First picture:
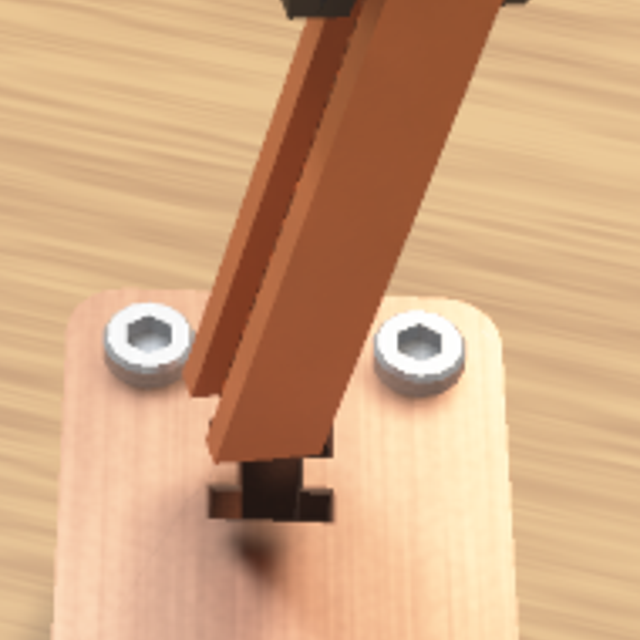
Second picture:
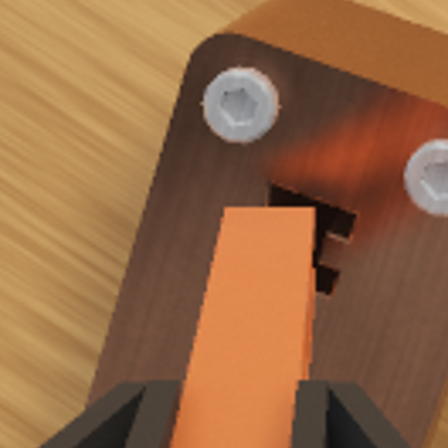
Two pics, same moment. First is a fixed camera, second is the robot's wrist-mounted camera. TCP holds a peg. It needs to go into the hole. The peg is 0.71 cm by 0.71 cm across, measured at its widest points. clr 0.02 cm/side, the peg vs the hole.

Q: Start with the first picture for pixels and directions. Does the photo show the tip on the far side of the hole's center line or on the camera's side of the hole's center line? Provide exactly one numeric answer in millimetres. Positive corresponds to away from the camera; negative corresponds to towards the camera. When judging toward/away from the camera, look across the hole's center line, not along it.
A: +0.3

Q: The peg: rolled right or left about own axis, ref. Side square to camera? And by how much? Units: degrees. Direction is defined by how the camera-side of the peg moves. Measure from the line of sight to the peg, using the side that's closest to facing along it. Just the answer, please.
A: 33 degrees right

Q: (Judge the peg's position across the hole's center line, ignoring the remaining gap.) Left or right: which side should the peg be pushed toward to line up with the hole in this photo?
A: right

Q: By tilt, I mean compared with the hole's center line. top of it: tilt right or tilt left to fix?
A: left

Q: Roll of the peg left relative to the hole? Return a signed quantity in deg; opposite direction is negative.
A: -17

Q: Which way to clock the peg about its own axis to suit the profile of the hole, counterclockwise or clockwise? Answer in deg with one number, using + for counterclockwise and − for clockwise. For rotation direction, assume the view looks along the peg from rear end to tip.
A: -17

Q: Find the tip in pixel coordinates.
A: (250, 414)

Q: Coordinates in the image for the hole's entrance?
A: (270, 470)

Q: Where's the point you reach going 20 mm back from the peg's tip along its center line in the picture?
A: (327, 209)

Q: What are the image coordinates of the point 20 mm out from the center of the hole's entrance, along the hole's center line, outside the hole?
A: (283, 266)

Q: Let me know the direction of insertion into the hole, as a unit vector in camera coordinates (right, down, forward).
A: [0.04, 0.70, 0.72]

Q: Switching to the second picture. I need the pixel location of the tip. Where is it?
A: (270, 248)

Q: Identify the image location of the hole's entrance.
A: (300, 240)

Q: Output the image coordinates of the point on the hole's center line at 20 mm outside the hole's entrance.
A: (240, 315)

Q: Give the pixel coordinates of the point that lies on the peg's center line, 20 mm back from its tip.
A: (256, 344)

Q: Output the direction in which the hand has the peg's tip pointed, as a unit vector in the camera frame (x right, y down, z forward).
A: [0.00, -0.24, 0.97]

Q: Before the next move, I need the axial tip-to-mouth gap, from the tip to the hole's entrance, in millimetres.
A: 5.3

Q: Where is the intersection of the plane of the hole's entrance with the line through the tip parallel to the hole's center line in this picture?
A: (285, 230)

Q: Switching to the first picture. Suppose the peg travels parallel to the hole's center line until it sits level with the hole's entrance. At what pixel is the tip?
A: (248, 465)

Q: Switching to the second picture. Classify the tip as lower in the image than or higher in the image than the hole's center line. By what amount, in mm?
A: 0.8 mm higher

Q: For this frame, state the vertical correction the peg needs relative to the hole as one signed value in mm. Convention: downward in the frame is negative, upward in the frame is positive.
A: -0.8 mm

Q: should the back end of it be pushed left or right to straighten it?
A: left

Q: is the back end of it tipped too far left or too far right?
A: right
